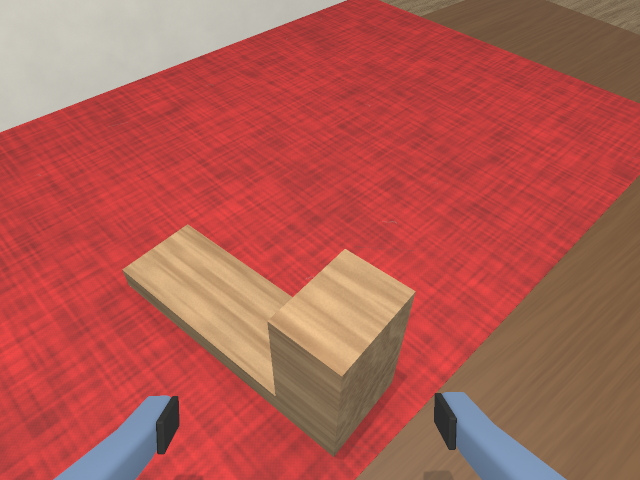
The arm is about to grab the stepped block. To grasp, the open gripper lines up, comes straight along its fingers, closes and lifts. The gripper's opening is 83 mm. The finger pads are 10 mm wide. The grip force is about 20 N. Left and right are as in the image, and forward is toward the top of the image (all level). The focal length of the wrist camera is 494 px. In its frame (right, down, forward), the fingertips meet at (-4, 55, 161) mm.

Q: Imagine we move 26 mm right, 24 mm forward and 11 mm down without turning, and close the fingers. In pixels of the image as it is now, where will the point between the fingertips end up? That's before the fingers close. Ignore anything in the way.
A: (378, 358)

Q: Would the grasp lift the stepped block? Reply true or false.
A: false

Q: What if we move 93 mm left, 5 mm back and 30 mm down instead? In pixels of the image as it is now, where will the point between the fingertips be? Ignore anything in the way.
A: (49, 456)

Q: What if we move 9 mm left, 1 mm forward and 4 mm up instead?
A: (278, 399)

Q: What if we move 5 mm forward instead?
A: (307, 392)

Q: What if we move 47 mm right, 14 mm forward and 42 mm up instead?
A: (475, 298)

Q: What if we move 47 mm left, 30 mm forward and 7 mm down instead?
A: (184, 339)

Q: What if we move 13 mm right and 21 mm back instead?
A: (348, 476)

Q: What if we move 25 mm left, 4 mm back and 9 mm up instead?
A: (226, 407)

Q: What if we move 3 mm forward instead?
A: (307, 399)
